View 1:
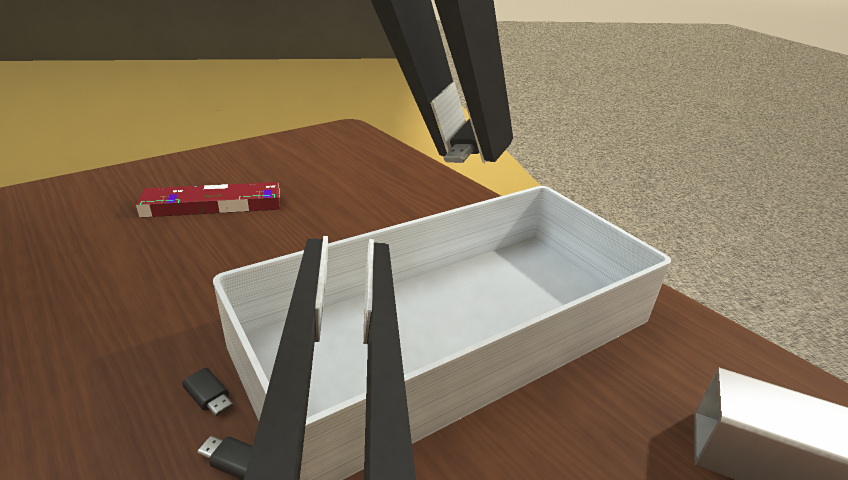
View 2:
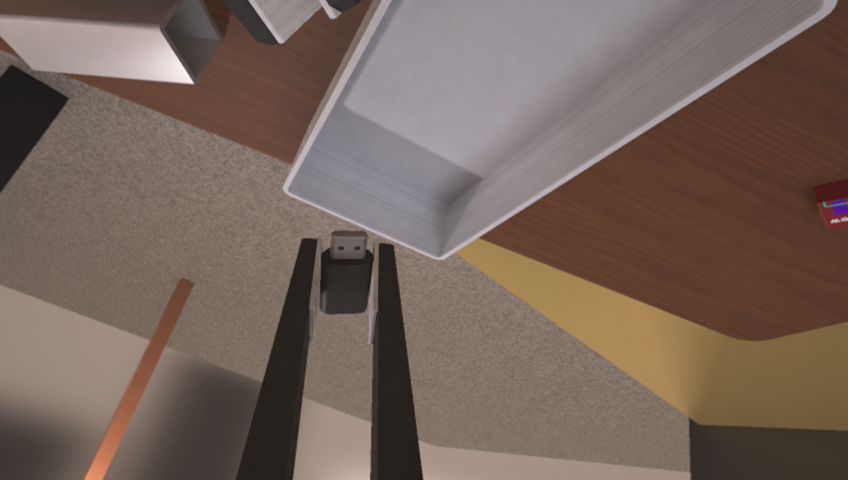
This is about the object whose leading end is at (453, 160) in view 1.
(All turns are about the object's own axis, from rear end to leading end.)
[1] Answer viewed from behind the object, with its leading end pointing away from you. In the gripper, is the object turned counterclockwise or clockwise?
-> Clockwise

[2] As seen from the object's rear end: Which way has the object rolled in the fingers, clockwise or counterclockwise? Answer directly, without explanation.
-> Clockwise
